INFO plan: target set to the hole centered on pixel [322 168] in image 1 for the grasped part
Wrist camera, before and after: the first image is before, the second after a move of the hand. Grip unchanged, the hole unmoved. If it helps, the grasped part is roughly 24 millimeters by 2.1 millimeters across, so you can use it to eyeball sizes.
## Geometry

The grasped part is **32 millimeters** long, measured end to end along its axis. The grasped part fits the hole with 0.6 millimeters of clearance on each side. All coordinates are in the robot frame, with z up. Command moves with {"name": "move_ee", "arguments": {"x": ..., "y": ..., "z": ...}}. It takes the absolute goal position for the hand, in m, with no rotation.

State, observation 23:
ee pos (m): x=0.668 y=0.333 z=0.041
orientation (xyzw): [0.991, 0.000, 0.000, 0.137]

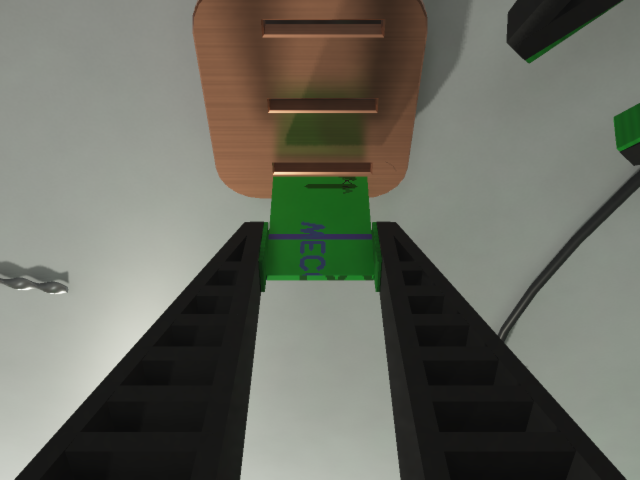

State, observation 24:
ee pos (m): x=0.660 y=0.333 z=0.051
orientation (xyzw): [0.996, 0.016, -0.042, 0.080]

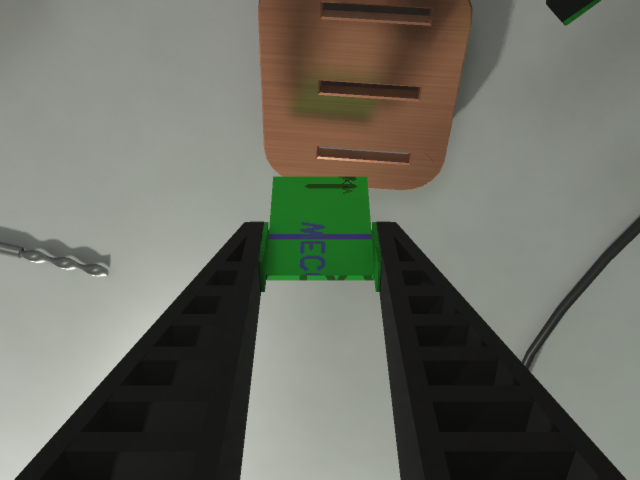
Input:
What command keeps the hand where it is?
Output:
{"name": "move_ee", "arguments": {"x": 0.660, "y": 0.333, "z": 0.051}}
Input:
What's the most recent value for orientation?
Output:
[0.996, 0.016, -0.042, 0.080]
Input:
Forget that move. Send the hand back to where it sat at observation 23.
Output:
{"name": "move_ee", "arguments": {"x": 0.668, "y": 0.333, "z": 0.041}}
